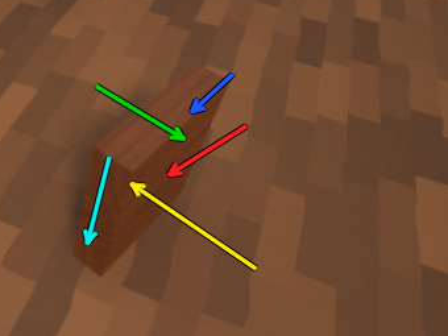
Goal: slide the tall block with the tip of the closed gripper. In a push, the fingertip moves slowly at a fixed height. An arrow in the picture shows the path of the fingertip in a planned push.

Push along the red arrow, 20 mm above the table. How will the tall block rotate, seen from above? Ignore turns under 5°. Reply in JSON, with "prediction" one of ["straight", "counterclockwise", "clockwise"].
{"prediction": "straight"}
